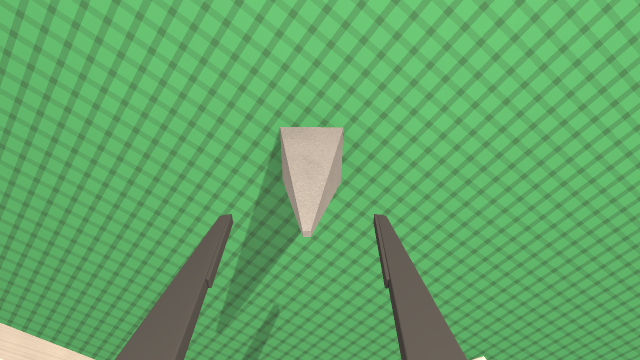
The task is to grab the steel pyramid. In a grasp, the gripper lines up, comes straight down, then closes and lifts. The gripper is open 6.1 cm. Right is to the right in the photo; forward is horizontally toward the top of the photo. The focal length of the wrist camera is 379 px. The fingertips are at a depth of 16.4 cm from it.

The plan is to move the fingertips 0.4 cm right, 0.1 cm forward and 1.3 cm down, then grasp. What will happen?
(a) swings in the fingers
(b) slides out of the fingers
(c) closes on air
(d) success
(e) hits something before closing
d
